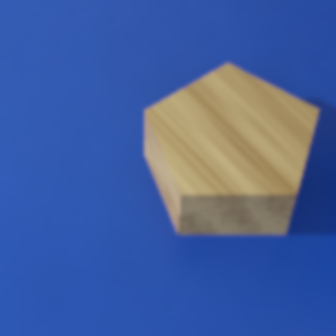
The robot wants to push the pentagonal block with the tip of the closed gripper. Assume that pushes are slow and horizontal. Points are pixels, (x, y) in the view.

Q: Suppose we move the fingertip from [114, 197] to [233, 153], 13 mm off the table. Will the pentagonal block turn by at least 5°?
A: No

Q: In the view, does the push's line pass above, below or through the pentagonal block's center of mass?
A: Through it

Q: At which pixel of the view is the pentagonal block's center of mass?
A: [230, 154]

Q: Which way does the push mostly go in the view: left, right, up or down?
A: right
